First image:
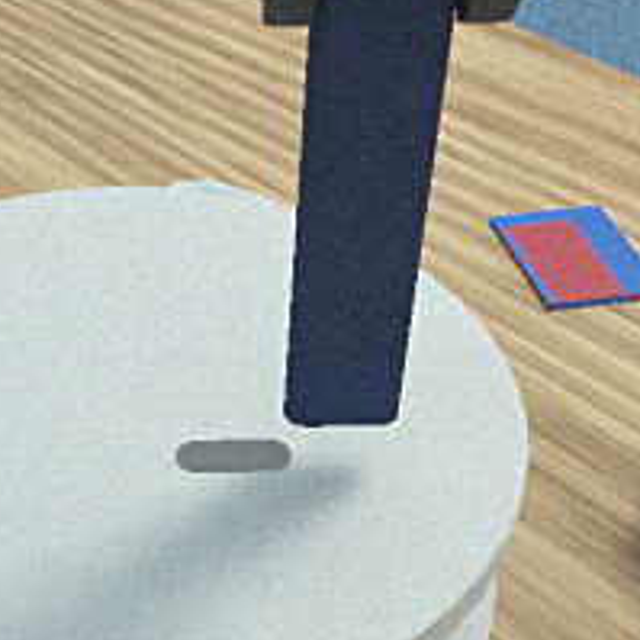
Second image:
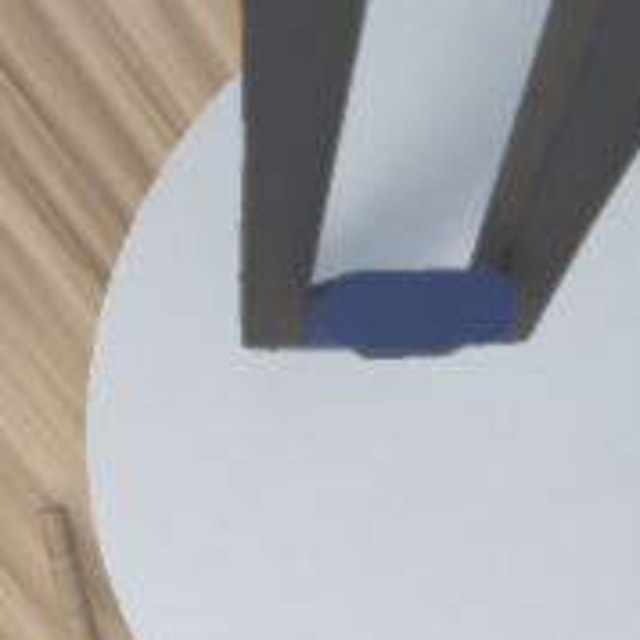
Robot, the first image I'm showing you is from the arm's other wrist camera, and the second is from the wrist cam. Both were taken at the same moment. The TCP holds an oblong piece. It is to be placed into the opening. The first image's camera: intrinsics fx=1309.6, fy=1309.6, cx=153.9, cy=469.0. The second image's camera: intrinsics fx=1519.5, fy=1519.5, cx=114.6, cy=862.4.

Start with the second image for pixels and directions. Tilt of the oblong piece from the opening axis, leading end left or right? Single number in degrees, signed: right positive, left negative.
+0.1

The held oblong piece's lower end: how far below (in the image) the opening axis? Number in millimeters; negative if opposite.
0

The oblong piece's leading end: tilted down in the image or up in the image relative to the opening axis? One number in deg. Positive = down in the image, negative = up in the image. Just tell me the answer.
-0.4

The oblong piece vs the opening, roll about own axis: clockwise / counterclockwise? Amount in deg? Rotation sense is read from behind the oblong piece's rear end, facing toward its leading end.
Clockwise, 0.9°

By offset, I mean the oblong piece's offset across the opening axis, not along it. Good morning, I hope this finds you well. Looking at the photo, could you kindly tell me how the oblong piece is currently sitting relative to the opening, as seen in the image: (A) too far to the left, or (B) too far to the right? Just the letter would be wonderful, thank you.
A

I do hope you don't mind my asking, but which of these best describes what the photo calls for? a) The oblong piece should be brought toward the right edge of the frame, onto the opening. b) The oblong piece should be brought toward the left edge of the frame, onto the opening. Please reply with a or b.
a
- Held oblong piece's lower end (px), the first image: [340, 412]
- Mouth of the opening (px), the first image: [233, 455]
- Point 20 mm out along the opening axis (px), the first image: [236, 334]
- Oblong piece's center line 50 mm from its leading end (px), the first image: [379, 36]
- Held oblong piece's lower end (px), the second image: [307, 326]
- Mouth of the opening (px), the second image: [408, 331]
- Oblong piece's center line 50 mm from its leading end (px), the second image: [373, 315]
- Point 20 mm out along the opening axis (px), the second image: [440, 327]
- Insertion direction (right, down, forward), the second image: [0.00, -0.31, 0.95]
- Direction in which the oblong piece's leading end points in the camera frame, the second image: [0.00, -0.32, 0.95]
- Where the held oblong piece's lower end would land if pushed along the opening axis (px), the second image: [300, 327]
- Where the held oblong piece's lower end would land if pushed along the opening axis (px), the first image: [335, 457]
